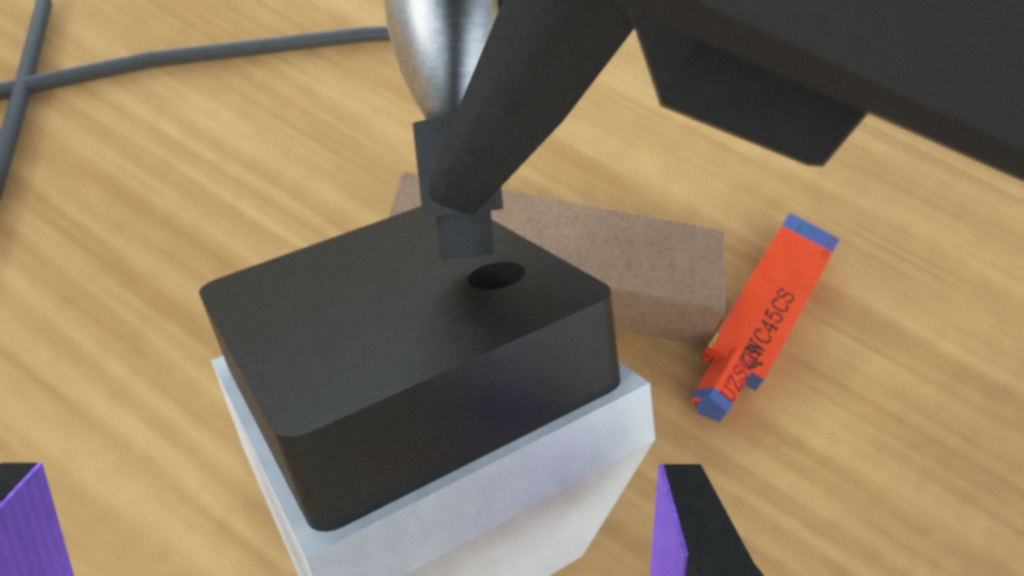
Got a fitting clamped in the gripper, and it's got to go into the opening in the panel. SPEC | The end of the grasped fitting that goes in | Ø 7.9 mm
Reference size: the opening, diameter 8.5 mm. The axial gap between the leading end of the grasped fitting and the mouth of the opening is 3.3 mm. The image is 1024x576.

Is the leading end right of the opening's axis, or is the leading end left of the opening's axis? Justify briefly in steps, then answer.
Leading end at (467, 255), opening at (496, 275)
Gap along the axis ≈ 3.3 mm
Pushed straight in, it lands at (471, 275)
Its miss has a component of 24.0 px left
Scale that way ≈ 6.87 px/mm
Offset = 24.0 / 6.87 = 3.5 mm
Answer: left
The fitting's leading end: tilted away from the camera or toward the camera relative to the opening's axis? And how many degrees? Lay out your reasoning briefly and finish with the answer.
If it were straight, the fitting would be seen about 65° from end-on
It's seen about 85° from end-on
Its tail end leans 85 - 65 = 20° away from the camera, so its leading end points toward the camera
Answer: 20° toward
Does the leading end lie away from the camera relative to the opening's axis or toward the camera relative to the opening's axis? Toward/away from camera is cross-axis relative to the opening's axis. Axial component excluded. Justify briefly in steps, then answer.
Leading end at (467, 255), opening at (496, 275)
Gap along the axis ≈ 3.3 mm
Pushed straight in, it lands at (471, 275)
Its miss has a component of 4.3 px away from the camera
Scale that way ≈ 3.08 px/mm
Offset = 4.3 / 3.08 = 1.4 mm
Answer: away
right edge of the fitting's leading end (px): (495, 252)
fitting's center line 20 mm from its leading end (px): (452, 115)
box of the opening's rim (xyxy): [467, 261, 524, 289]
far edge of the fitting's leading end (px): (466, 253)
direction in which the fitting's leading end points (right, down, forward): [0.10, 0.99, 0.13]
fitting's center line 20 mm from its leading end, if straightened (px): (440, 121)
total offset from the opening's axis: 3.8 mm
